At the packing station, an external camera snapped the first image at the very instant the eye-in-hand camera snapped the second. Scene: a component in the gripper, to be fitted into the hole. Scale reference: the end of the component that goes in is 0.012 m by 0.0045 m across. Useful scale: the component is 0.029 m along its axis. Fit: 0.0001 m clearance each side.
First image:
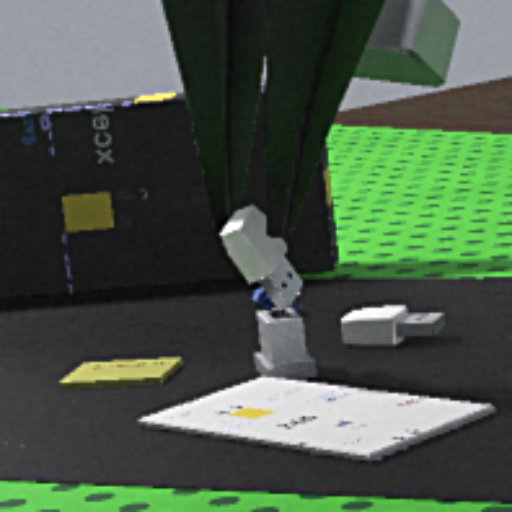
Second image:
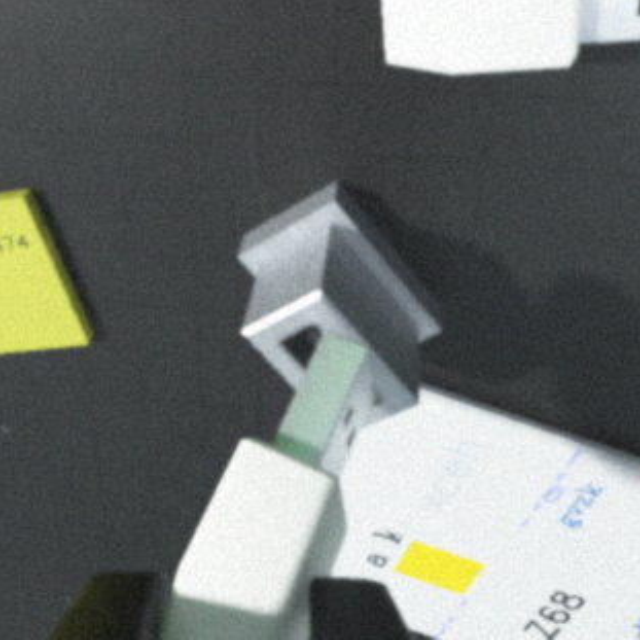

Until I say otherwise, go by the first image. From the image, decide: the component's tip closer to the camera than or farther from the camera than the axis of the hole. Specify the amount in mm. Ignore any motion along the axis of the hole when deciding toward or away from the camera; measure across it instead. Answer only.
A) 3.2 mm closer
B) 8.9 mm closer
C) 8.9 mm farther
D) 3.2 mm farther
D
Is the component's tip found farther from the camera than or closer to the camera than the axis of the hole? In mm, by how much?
3.2 mm farther
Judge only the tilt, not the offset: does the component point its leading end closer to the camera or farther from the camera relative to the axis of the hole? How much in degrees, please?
12° farther
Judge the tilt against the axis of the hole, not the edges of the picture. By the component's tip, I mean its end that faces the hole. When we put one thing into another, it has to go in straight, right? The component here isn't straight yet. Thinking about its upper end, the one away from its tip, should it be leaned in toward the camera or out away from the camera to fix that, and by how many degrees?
Out away from the camera, 12 degrees.
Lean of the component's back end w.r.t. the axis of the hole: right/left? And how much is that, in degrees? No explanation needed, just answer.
27° left
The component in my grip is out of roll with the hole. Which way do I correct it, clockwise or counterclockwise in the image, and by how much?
Counterclockwise, by 38°.
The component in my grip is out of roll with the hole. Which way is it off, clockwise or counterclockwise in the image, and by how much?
Clockwise, by 38°.
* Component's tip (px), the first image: [291, 297]
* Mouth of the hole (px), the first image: [279, 314]
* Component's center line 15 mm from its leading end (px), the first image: [263, 257]
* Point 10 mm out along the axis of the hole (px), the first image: [275, 281]
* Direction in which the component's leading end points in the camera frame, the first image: [0.54, 0.76, 0.36]
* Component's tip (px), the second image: [350, 365]
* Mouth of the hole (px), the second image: [331, 371]
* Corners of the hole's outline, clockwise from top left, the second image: [278, 341], [314, 323], [383, 400], [346, 416]
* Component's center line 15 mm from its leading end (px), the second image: [286, 514]
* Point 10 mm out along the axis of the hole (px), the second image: [322, 446]
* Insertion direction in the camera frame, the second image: [0.16, -0.46, 0.87]
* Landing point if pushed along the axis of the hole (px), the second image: [352, 337]
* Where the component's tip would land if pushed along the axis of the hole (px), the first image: [293, 310]
